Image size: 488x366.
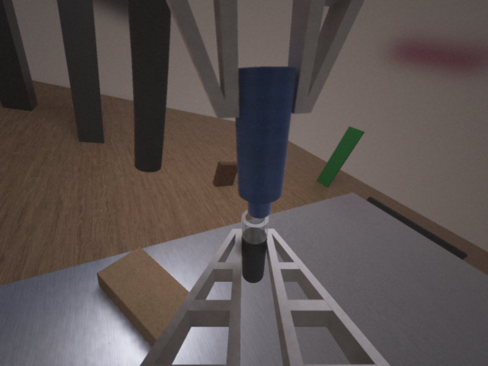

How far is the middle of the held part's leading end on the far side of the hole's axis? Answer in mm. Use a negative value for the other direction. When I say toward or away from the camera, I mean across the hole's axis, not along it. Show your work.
Tip at (258, 211), hole at (255, 217)
Gap along the axis ≈ 9.1 mm
Pushed straight in, it lands at (257, 231)
Its miss has a component of 13.9 px toward the camera
Scale that way ≈ 1.95 px/mm
Offset = 13.9 / 1.95 = 7.1 mm
Answer: -7.1
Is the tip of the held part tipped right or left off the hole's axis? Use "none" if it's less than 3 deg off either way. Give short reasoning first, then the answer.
Tip at (258, 211)
30 mm back along its center line: (262, 109)
If it were straight, that would be at (264, 109)
The difference has a component of 1.8 px left
At about 4.36 px/mm, that's 1.8 / 4.36 = 0.4 mm
Its back end leans asin(0.4 / 30) = 1° that way, so its tip points right
Answer: none
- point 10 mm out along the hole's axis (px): (256, 195)
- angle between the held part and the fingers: 0 deg
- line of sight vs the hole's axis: 48 deg
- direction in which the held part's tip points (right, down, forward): [0.01, 0.86, 0.50]
